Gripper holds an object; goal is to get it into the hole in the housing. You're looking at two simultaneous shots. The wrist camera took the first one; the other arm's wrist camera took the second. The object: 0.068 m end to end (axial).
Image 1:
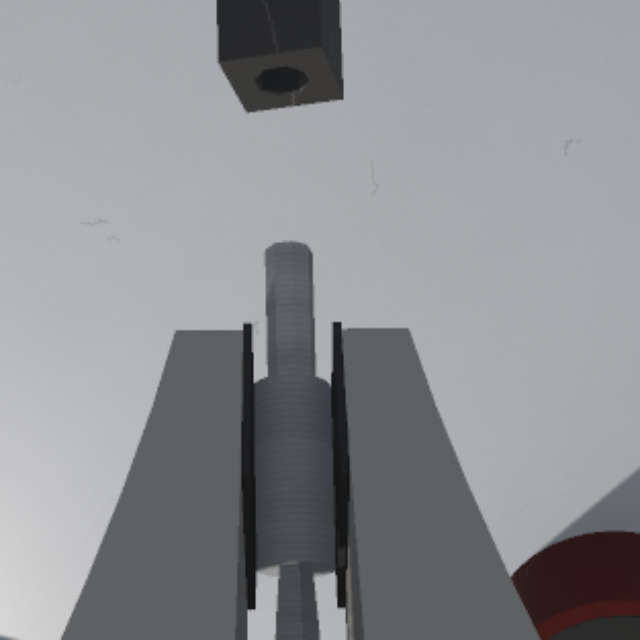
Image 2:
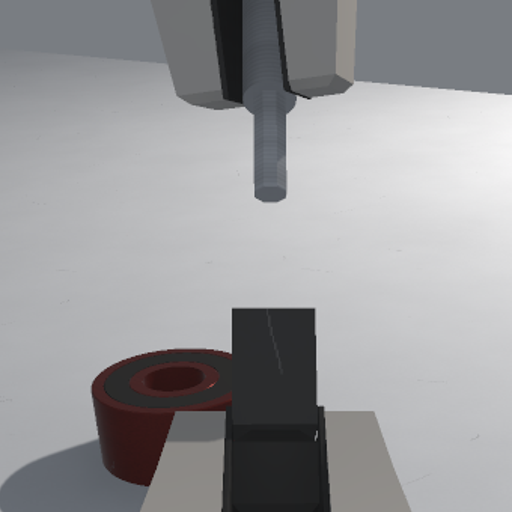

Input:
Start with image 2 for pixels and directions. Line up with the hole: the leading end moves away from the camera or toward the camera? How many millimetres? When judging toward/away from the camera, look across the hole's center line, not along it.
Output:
Away, 0.1 mm

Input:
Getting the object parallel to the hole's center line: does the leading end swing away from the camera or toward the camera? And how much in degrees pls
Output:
0°
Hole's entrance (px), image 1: (282, 81)
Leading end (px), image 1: (288, 250)
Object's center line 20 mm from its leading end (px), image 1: (294, 476)
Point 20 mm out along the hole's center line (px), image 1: (288, 293)
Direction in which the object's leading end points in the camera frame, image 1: [-0.03, -0.97, 0.25]
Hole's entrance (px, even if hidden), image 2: (273, 324)
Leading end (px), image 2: (270, 194)
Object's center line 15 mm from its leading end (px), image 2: (269, 80)
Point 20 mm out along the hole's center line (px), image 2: (271, 164)
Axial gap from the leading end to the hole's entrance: 16.1 mm
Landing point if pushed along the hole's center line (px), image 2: (272, 324)
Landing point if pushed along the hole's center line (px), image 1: (283, 80)
